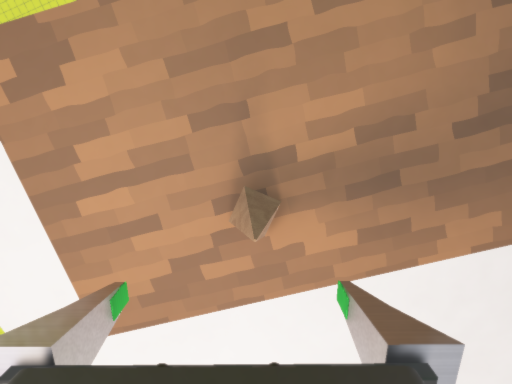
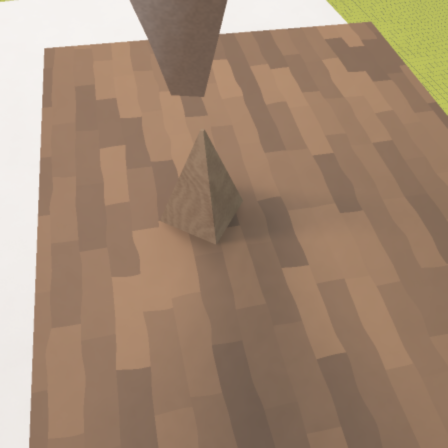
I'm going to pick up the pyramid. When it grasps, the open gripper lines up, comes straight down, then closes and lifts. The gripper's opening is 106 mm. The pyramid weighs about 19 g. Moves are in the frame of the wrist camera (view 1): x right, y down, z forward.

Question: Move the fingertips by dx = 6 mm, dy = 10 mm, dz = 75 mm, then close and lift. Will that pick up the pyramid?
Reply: No

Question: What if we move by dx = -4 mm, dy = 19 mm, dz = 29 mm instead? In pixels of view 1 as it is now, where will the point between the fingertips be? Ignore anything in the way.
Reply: (230, 302)

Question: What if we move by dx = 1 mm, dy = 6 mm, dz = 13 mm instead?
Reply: (237, 293)

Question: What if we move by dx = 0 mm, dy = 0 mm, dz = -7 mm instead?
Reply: (231, 295)

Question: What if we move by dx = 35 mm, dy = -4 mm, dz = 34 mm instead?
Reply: (292, 264)

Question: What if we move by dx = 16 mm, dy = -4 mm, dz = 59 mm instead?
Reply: (262, 254)

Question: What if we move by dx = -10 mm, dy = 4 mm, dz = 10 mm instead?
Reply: (216, 290)

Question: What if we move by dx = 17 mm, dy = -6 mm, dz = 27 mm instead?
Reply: (264, 263)

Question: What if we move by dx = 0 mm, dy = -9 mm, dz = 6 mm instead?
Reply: (233, 268)
